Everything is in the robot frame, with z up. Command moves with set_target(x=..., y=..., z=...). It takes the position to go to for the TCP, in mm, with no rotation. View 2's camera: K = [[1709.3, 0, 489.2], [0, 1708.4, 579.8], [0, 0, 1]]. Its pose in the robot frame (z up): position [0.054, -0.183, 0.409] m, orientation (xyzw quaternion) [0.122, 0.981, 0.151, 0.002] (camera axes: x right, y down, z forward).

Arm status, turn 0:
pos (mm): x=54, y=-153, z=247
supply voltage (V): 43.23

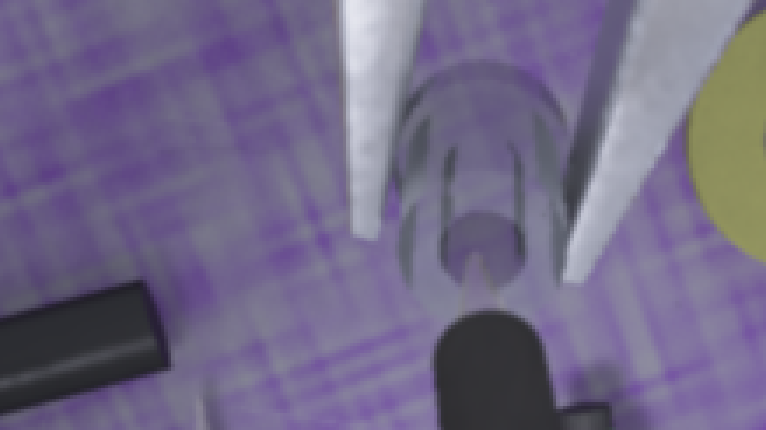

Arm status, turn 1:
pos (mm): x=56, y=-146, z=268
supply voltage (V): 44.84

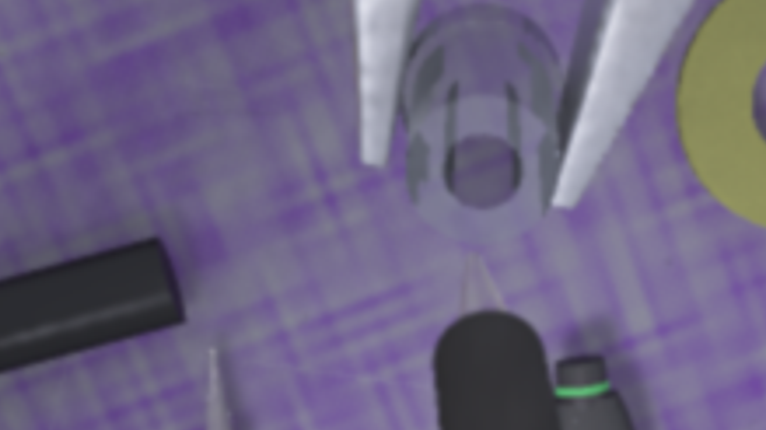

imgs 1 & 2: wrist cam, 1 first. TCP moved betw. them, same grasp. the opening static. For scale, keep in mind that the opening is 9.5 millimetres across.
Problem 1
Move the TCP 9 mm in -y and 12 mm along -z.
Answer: set_target(x=56, y=-155, z=256)

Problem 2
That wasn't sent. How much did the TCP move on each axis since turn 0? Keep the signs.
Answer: x=2, y=7, z=21

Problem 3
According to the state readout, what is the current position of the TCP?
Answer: x=56, y=-146, z=268

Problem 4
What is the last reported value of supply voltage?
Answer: 44.84 V
